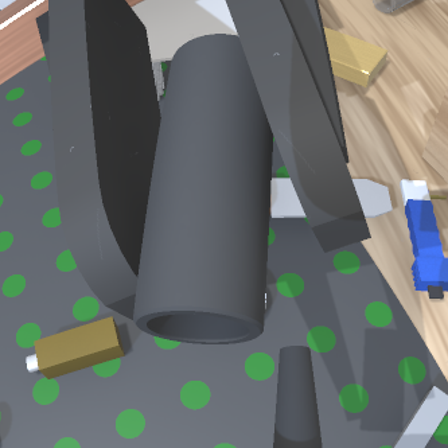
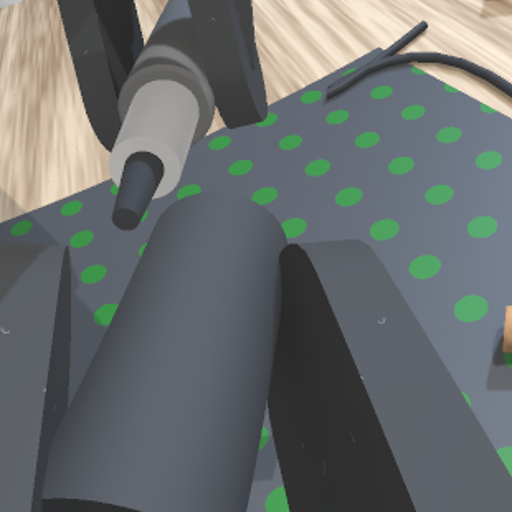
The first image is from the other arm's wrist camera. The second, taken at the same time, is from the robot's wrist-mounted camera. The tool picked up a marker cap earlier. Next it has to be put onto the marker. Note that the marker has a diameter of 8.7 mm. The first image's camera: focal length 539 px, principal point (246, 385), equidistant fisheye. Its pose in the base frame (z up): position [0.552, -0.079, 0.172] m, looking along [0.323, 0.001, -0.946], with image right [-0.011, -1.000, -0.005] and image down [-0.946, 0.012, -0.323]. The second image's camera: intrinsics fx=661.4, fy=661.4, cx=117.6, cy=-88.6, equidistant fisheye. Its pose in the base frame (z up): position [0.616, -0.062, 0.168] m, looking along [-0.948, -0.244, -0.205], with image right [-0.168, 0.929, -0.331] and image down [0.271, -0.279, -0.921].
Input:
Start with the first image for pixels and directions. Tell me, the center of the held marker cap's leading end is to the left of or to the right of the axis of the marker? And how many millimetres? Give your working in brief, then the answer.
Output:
Leading end at (198, 329), marker at (294, 349)
Gap along the axis ≈ 2.7 mm
Pushed straight on, it lands at (197, 358)
Its miss has a component of 97.4 px to the left
Scale that way ≈ 11.49 px/mm
Offset = 97.4 / 11.49 = 8.5 mm
Answer: Left, 8.5 mm
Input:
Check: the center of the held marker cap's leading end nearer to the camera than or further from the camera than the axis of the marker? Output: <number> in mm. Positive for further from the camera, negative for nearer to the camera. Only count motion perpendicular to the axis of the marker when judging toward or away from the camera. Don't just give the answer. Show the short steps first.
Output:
The first image: leading end at (198, 329), marker at (294, 349)
The second image: leading end at (219, 246), marker at (125, 219)
Let g be the gap along the axis, d the offset away from the first image's camera, and s the offset to the right in the first image
s ≈ -8.5 mm
In the first image it looks 2.2 mm out along the axis: 0.97 g - 0.25 d - 0.02 s = 2.2
In the second image it looks -0.3 mm out along the axis: 0.59 g + 0.66 d + 0.45 s = -0.3
Solving: g = 2.8 mm, d = 2.8 mm
Answer: 2.8
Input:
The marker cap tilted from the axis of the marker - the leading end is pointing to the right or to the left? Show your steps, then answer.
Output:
Leading end at (198, 329)
30 mm back along its center line: (222, 76)
If it were straight, that would be at (204, 80)
The difference has a component of 18.6 px to the right
At about 8.85 px/mm, that's 18.6 / 8.85 = 2.1 mm
Its back end leans asin(2.1 / 30) = 4° that way, so its leading end points to the left
Answer: Left
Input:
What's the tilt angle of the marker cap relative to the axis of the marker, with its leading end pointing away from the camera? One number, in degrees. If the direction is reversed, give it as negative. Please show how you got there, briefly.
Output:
Leading end at (198, 329)
30 mm back along its center line: (222, 76)
If it were straight, that would be at (204, 80)
The difference has a component of 4.6 px nearer to the camera
At about 5.79 px/mm, that's 4.6 / 5.79 = 0.8 mm
Its back end leans asin(0.8 / 30) = 2° that way, so its leading end points further from the camera
Answer: 2
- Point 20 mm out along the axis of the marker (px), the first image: (286, 153)
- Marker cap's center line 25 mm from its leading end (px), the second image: (147, 475)
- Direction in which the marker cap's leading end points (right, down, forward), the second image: [0.28, -0.13, 0.95]
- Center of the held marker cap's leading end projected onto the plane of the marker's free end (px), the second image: (222, 228)
